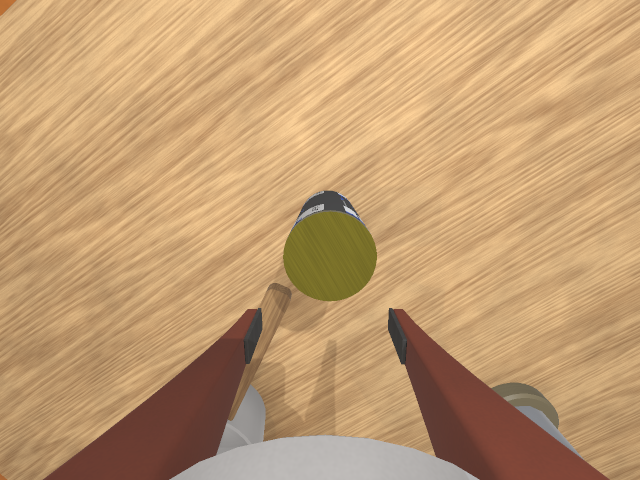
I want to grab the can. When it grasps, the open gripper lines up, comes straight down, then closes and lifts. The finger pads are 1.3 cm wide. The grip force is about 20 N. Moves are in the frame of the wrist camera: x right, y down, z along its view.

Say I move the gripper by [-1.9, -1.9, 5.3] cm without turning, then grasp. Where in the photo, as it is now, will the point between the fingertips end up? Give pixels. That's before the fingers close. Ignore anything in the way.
[296, 273]

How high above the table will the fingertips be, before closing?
9.4 cm

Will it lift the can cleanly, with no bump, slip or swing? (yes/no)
no

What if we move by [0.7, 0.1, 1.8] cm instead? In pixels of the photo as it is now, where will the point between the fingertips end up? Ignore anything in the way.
[336, 312]

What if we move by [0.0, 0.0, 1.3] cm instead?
[324, 312]

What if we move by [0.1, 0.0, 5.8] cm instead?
[325, 297]

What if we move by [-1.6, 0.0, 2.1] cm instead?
[298, 309]

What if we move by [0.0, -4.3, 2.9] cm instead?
[324, 239]

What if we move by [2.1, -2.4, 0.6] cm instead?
[363, 272]

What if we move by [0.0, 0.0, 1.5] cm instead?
[324, 312]

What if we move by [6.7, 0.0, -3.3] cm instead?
[480, 337]
